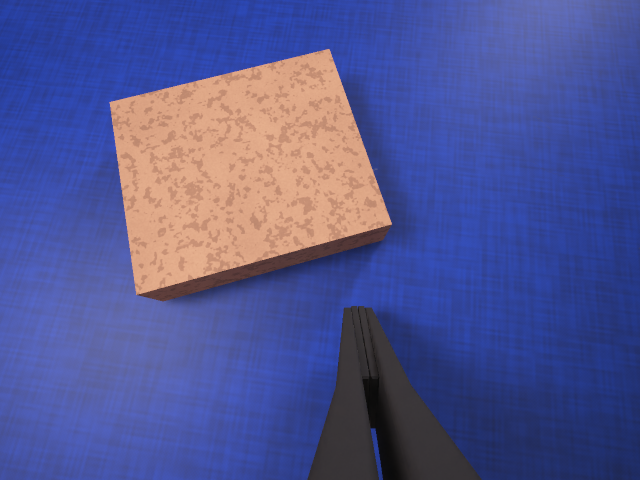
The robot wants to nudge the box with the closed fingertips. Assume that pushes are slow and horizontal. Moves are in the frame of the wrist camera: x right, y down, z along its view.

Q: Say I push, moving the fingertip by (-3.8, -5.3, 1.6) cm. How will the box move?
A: It slides along with almost no turn.
